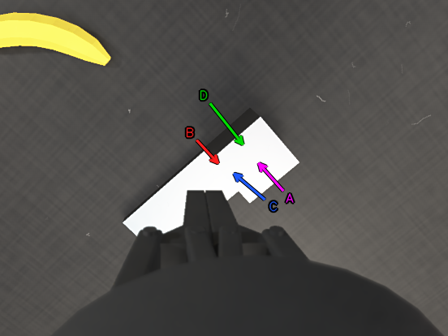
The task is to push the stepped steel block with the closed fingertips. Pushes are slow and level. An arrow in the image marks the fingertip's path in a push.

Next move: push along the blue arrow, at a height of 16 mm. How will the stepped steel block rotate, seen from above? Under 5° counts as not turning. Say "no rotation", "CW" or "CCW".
no rotation
